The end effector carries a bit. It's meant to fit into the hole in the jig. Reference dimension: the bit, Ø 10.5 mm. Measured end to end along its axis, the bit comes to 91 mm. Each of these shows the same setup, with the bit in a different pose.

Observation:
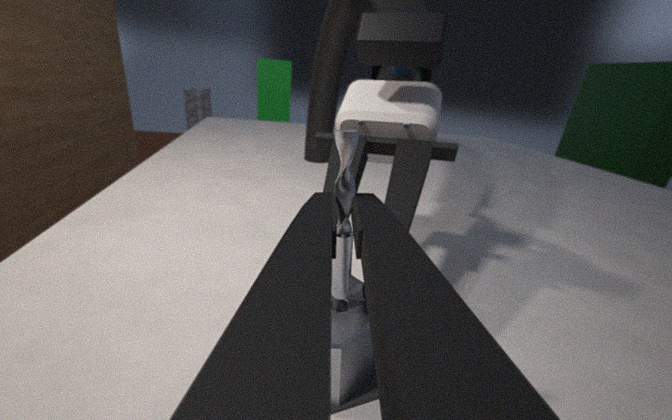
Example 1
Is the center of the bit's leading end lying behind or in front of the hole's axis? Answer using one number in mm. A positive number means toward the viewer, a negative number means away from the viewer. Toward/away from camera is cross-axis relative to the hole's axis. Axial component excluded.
0.0
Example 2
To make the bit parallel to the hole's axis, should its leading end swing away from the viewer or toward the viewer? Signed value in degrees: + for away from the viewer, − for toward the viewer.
0
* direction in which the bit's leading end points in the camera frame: [-0.02, 0.91, 0.42]
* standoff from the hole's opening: 7.8 mm

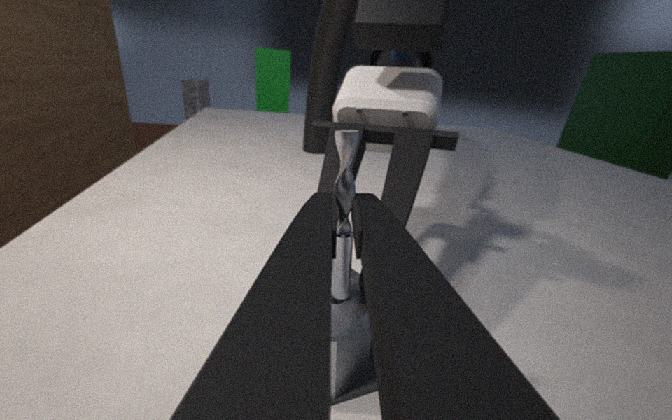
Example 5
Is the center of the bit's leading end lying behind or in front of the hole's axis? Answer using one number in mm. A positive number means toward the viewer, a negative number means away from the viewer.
-1.2
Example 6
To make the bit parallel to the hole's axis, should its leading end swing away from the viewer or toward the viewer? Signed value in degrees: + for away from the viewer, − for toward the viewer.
1
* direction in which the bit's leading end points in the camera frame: [-0.02, 0.91, 0.42]
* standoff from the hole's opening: 1.0 mm

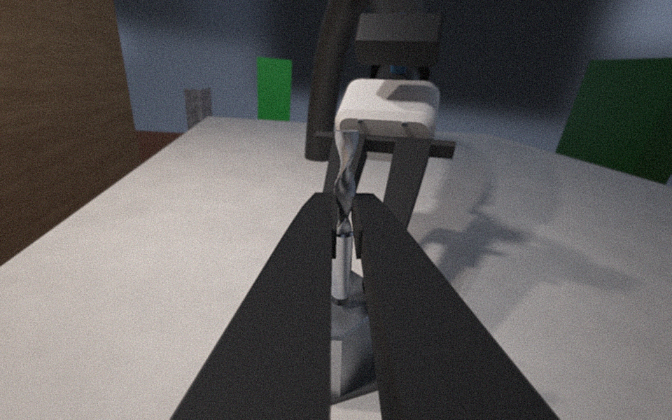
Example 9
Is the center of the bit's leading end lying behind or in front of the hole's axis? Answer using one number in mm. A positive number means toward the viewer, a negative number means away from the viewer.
5.2
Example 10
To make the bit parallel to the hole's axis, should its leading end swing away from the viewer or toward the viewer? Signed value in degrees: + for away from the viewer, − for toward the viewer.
0
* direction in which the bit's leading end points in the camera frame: [-0.02, 0.91, 0.42]
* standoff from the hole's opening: 8.1 mm

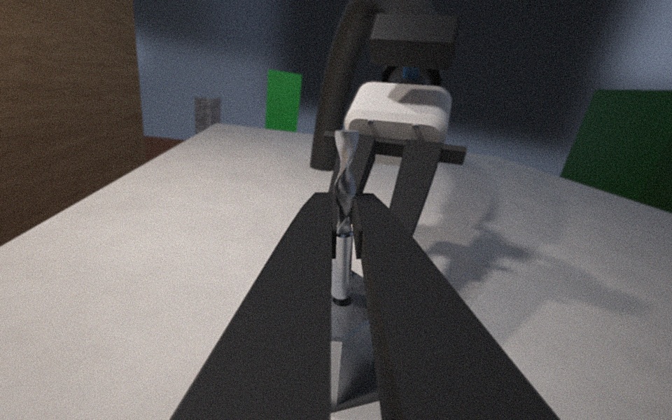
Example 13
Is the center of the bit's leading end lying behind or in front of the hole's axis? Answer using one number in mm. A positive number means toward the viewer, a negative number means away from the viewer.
-2.1
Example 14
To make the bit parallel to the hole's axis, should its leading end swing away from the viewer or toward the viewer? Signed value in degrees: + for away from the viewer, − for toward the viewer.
-3
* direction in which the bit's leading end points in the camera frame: [-0.02, 0.91, 0.42]
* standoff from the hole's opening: 1.9 mm

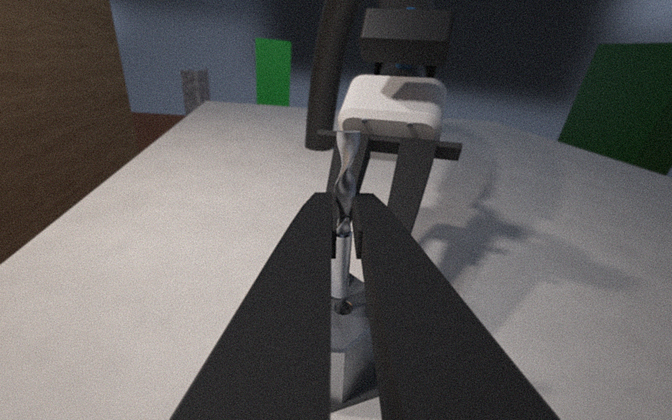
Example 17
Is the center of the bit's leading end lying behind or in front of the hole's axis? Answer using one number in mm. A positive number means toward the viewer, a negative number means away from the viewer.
0.5
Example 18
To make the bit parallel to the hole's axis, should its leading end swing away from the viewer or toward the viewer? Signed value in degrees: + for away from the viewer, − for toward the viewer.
2
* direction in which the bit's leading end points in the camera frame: [-0.05, 0.90, 0.44]
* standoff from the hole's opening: 11.9 mm

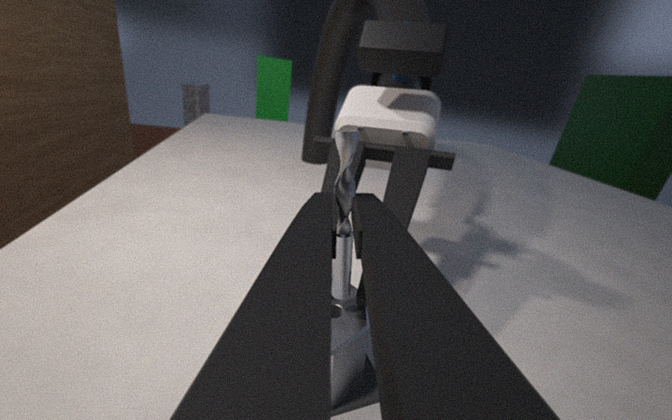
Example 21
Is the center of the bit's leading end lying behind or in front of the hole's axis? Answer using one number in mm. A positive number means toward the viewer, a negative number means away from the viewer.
-1.2
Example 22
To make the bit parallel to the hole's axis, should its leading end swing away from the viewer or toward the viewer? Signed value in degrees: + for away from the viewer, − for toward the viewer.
0
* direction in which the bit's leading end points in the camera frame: [-0.02, 0.91, 0.42]
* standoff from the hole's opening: 11.5 mm
